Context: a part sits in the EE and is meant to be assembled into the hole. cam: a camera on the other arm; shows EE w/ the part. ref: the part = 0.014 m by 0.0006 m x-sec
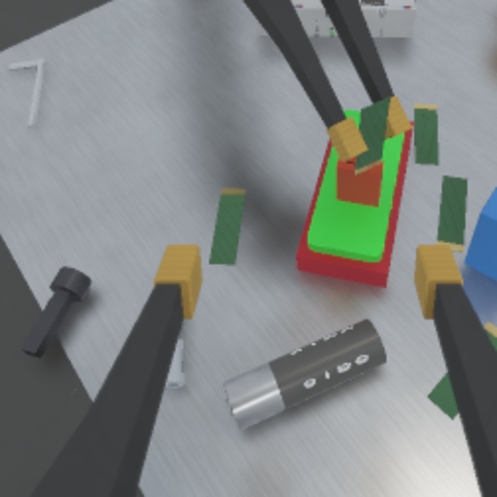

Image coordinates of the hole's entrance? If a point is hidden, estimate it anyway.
x=360, y=163

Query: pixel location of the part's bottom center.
x=368, y=168

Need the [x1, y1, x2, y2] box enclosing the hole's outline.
[344, 160, 375, 167]

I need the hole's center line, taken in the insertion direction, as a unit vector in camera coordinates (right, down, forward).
[0.04, 0.65, 0.76]

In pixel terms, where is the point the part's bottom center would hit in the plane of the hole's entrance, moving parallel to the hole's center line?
x=367, y=170

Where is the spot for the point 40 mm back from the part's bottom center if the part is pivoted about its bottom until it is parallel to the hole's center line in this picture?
x=371, y=112

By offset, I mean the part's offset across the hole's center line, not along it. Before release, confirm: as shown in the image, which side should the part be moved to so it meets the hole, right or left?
Left

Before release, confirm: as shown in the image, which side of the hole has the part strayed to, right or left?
Right

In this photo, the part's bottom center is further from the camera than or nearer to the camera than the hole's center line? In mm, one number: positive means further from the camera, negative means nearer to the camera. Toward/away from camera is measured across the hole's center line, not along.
-3.8

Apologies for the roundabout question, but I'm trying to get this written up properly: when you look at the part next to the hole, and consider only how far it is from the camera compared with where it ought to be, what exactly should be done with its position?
Move it farther from the camera

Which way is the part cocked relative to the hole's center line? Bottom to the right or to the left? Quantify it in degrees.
Left, 1.7°

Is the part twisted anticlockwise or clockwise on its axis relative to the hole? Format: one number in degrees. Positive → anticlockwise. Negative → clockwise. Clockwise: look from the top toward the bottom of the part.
39.6

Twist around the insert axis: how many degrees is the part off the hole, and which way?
39.6°, counterclockwise

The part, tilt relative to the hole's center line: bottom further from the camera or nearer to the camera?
Further

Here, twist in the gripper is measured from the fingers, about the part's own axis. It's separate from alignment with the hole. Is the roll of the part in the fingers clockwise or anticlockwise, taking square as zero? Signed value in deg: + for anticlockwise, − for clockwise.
-4.8
